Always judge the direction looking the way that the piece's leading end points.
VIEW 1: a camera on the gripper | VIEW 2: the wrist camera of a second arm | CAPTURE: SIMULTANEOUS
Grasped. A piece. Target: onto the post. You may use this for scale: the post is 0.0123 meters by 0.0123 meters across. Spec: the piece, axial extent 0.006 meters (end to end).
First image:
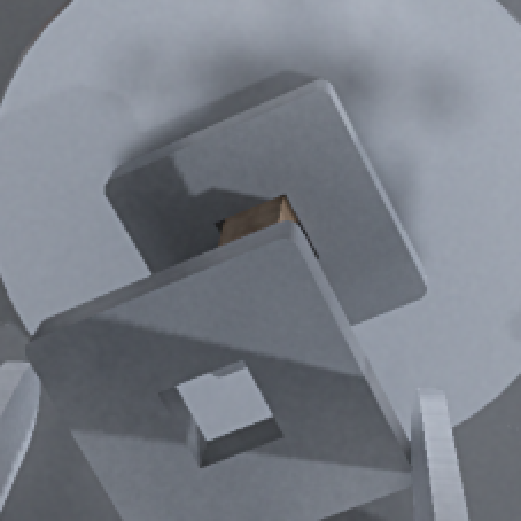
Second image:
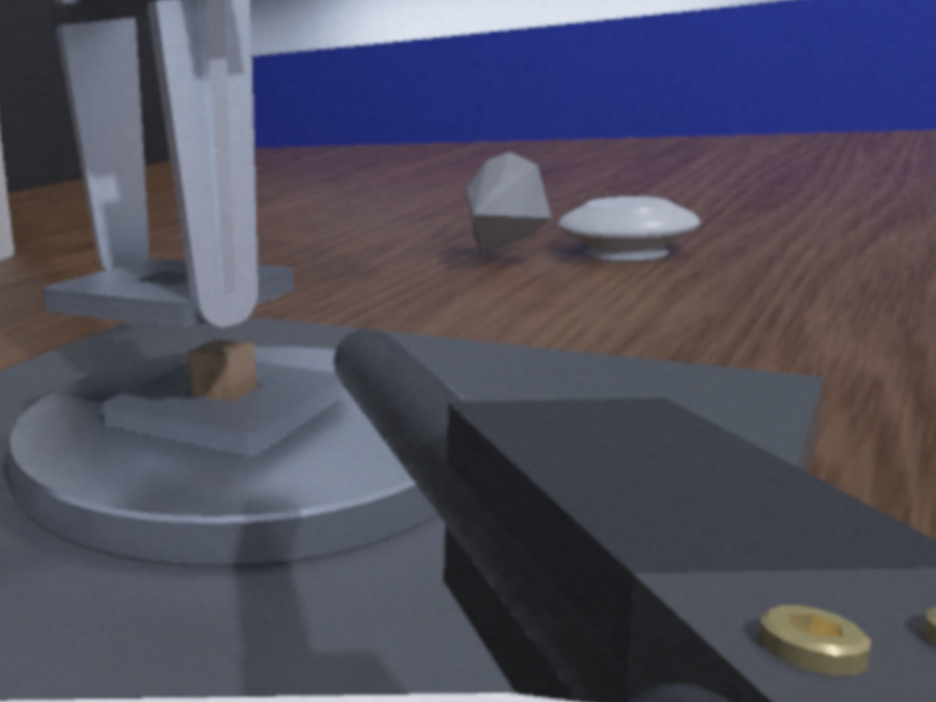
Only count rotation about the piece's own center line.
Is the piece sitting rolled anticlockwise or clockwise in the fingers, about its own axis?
anticlockwise
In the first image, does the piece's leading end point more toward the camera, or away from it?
away
